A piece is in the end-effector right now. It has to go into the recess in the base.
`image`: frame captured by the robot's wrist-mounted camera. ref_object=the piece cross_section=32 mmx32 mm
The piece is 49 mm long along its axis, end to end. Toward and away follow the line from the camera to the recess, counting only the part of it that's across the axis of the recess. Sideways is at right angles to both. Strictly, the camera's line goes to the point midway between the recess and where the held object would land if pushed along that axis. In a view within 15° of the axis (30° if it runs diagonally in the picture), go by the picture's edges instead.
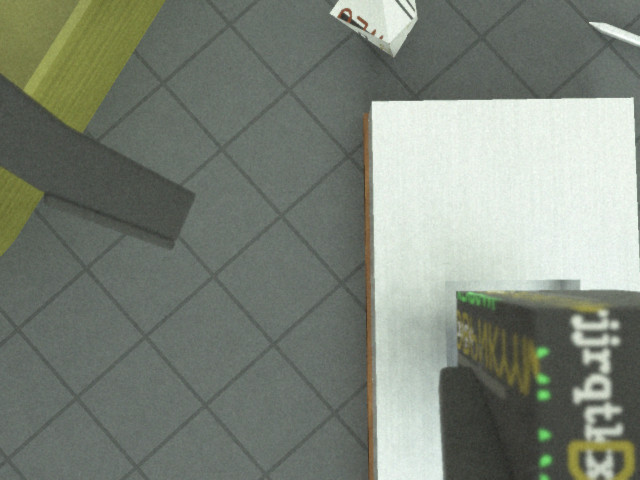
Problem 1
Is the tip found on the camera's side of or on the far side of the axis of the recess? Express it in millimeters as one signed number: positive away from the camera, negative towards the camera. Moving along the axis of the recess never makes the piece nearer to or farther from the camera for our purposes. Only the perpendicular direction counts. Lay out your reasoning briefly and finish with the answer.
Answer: Tip at [536, 369], recess at [514, 348]
Gap along the axis ≈ 28.8 mm
Pushed straight in, it lands at [497, 349]
Its miss has a component of 14.8 px towards the camera
Scale that way ≈ 4.03 px/mm
Offset = 14.8 / 4.03 = 3.7 mm
Answer: -3.7
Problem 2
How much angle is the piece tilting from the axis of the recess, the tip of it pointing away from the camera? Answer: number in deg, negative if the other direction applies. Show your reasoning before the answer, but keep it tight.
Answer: Tip at [536, 369]
30 mm back along its center line: [601, 403]
If it were straight, that would be at [604, 403]
The difference has a component of 2.9 px towards the camera
At about 6.67 px/mm, that's 2.9 / 6.67 = 0.4 mm
Its back end leans asin(0.4 / 30) = 1° that way, so its tip points away from the camera
Answer: 1
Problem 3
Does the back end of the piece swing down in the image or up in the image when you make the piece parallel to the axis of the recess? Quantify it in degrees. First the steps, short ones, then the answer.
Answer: Tip at [536, 369]
30 mm back along its center line: [601, 403]
If it were straight, that would be at [604, 403]
The difference has a component of 1.7 px down in the image
At about 6.59 px/mm, that's 1.7 / 6.59 = 0.3 mm
Its back end leans asin(0.3 / 30) = 1° that way, so its tip points up in the image
Answer: Up, 1 degree
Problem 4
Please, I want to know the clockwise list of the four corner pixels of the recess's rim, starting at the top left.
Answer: [445, 280], [580, 279], [584, 416], [447, 417]
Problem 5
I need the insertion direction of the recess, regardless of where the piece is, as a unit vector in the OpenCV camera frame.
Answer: [0.01, 0.05, 1.00]
